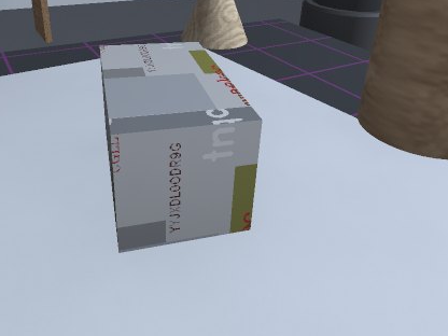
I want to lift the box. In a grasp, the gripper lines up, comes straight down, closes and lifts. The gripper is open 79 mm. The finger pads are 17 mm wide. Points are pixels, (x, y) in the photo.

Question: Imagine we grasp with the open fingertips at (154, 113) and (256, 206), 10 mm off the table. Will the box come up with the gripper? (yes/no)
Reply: no
